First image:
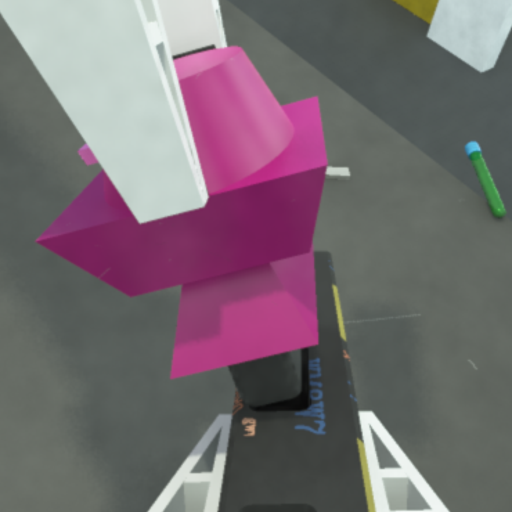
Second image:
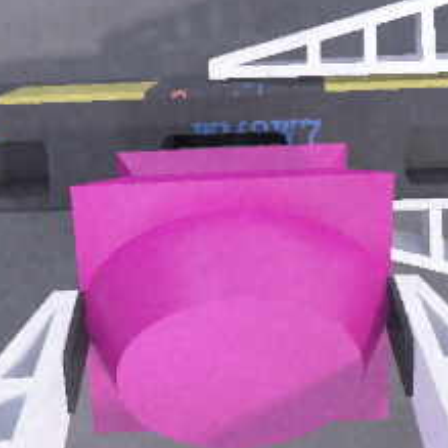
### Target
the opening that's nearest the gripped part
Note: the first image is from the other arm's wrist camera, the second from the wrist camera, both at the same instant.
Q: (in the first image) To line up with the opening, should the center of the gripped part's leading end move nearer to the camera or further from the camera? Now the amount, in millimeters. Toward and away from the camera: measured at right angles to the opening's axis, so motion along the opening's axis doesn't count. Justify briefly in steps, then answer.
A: The first image: leading end at [275, 365], opening at [280, 374]
The second image: leading end at [232, 170], opening at [224, 162]
Let g be the gap along the axis, d the offset away from the first image's camera, and s the offset to the right in the first image
s ≈ -1.2 mm
In the first image it looks 2.2 mm out along the axis: 0.85 g + 0.53 d = 2.2
In the second image it looks 2.6 mm across the axis (right is positive): -0.87 d - 0.49 s = 2.6
Solving: g = 4.0 mm, d = -2.3 mm
Answer: 2.3 mm further

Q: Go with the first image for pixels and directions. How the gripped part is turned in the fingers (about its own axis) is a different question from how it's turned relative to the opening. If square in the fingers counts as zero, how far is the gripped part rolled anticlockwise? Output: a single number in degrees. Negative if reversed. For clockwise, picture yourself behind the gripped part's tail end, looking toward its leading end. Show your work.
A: Across its leading end, its midline runs from [251, 371] to [300, 359]
Square in the fingers, that would run from [251, 371] to [300, 359]
So it's rolled about 0°
Answer: 0

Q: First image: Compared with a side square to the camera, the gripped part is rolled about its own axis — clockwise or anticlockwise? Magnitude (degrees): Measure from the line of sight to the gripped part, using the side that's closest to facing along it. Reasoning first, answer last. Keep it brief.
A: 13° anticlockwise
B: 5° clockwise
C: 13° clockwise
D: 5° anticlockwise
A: Across its leading end, its midline runs from [251, 371] to [300, 359]
Square to the camera, that would run from [251, 375] to [300, 356]
So it's rolled about 13° clockwise
Answer: C

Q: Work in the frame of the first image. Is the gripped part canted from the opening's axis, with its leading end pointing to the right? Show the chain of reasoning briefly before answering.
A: Leading end at [275, 365]
50 mm back along its center line: [212, 186]
If it were straight, that would be at [271, 173]
The difference has a component of 58.3 px to the left
At about 4.46 px/mm, that's 58.3 / 4.46 = 13.1 mm
Its tail end leans asin(13.1 / 50) = 15° that way, so its leading end points to the right
Answer: Yes

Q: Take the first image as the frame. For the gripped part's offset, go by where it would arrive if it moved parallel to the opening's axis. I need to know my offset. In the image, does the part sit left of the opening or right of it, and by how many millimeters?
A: Left of it, 1.2 mm

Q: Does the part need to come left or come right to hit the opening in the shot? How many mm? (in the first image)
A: Right, 1.2 mm

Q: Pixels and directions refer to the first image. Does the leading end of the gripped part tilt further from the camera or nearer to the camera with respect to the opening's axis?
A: Further

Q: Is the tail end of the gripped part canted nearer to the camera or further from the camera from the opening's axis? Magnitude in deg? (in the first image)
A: 5° nearer

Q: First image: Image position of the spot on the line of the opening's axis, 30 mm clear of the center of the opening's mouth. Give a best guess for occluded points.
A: [278, 266]

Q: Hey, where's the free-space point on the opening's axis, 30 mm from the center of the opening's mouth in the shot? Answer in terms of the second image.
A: [211, 189]

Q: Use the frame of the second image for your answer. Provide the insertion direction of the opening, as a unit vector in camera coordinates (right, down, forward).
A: [0.06, -0.04, 1.00]

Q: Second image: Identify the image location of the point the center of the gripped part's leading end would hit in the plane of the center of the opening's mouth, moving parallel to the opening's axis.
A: [233, 167]

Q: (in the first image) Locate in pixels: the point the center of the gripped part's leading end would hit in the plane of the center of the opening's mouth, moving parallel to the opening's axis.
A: [276, 379]

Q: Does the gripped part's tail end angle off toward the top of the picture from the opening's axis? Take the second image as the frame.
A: No

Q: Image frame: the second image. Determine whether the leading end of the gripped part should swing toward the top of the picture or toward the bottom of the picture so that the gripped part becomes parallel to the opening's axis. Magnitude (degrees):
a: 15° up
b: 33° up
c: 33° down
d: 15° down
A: d

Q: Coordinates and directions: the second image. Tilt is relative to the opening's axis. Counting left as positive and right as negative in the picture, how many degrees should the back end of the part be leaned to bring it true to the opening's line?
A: 6°

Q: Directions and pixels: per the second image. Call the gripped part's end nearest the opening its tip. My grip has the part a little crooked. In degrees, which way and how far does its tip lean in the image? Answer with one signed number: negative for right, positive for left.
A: 6°
